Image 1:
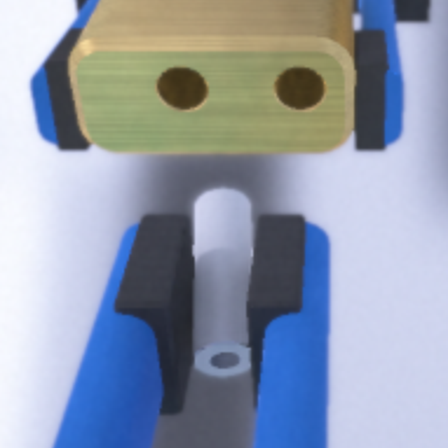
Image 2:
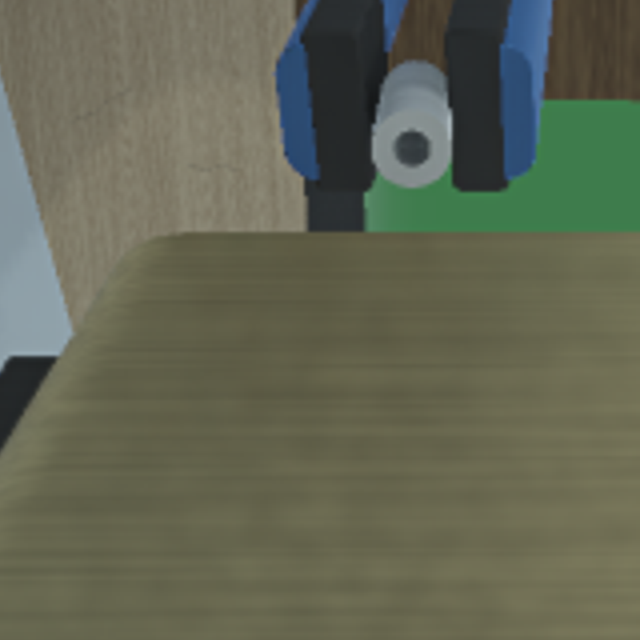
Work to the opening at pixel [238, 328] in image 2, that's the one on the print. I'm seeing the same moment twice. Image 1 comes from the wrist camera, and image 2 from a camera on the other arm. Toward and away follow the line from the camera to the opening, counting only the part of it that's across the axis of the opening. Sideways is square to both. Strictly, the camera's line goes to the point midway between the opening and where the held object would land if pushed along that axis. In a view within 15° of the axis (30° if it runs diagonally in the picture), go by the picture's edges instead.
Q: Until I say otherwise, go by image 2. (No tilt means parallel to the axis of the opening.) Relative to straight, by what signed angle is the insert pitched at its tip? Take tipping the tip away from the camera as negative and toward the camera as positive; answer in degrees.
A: +12°
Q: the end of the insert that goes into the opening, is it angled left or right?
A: right
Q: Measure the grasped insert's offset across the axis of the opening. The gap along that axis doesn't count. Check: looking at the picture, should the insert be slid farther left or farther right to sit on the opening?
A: Farther left
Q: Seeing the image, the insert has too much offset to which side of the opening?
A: The right
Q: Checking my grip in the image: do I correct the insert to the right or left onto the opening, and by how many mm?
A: Left, 9.0 mm
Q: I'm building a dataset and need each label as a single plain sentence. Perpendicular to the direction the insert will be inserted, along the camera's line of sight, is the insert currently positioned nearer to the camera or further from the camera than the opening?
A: It is positioned nearer to the camera.
